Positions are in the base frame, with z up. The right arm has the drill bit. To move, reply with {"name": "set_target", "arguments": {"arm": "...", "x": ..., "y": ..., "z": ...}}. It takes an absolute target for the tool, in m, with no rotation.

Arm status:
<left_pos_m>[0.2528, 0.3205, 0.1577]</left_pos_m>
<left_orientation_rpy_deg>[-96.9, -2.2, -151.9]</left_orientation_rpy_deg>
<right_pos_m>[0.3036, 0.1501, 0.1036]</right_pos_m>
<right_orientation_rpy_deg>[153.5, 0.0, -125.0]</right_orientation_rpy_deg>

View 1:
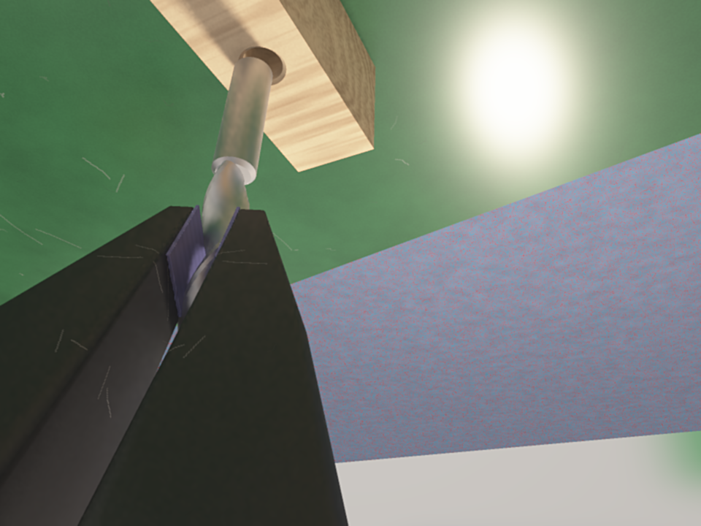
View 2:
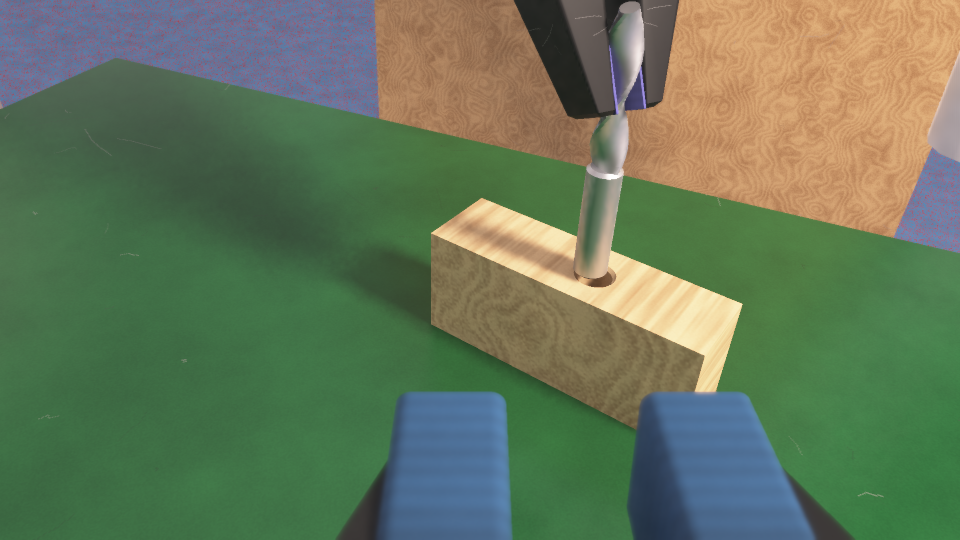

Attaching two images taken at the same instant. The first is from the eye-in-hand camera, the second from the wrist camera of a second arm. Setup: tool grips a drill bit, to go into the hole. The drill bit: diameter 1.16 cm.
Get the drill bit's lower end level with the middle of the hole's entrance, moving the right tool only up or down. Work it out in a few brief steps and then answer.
Now at [0.3036, 0.1501, 0.1036]
Move by [0.0000, 0.0000, -0.0021]
x: 0.3036 + 0.0000 = 0.3036
y: 0.1501 + 0.0000 = 0.1501
z: 0.1036 - 0.0021 = 0.1015
Final answer: {"name": "set_target", "arguments": {"arm": "right", "x": 0.3036, "y": 0.1501, "z": 0.1015}}
